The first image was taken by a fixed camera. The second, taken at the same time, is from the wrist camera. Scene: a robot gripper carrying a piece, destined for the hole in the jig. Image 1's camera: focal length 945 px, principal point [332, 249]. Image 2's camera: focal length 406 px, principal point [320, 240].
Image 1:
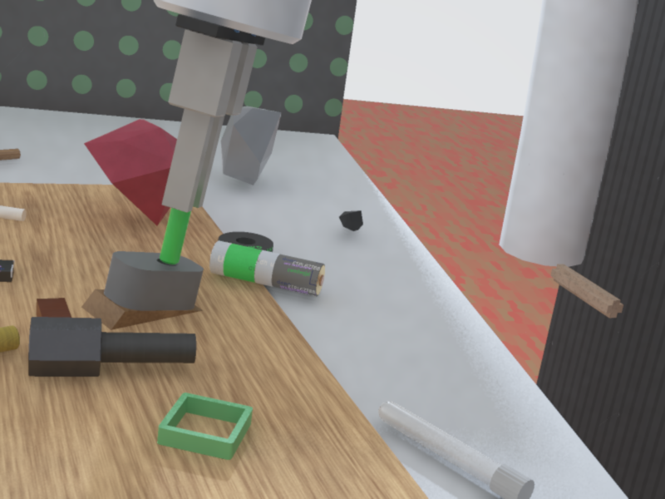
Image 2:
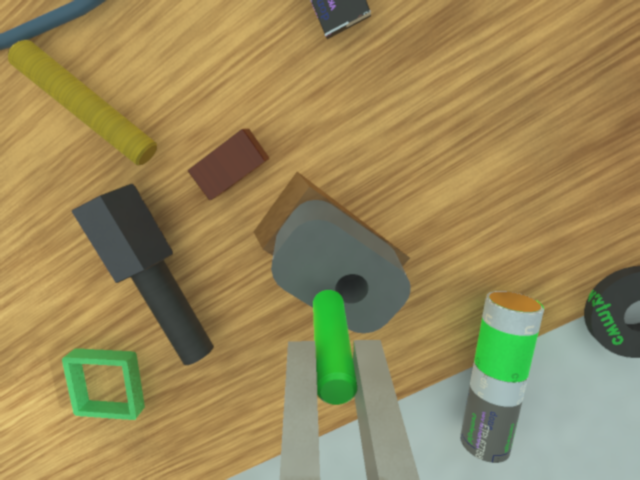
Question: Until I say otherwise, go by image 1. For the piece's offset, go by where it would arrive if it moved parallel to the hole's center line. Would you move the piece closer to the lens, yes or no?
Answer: No
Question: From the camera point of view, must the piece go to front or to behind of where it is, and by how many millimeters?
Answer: To behind, 9.5 mm
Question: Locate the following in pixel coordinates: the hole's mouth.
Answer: [167, 262]
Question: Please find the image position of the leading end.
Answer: [168, 261]
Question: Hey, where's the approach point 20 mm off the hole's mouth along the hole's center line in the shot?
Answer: [175, 228]
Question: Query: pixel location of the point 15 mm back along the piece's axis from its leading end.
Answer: [174, 236]
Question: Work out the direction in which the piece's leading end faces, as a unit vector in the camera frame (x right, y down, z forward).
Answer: [-0.26, 0.94, 0.21]
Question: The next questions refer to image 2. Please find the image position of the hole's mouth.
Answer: [351, 289]
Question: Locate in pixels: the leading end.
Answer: [328, 301]
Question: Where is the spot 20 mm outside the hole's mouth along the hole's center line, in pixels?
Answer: [358, 319]
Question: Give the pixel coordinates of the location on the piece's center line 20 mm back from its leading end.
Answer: [331, 334]
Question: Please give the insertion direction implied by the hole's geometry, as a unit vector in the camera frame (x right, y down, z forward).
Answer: [-0.03, -0.38, 0.92]
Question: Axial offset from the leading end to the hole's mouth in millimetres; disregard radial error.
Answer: 3.0 mm
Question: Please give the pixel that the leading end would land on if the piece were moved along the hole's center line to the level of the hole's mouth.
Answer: [327, 297]
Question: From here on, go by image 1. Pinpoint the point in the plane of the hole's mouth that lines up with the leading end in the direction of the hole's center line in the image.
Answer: [167, 266]
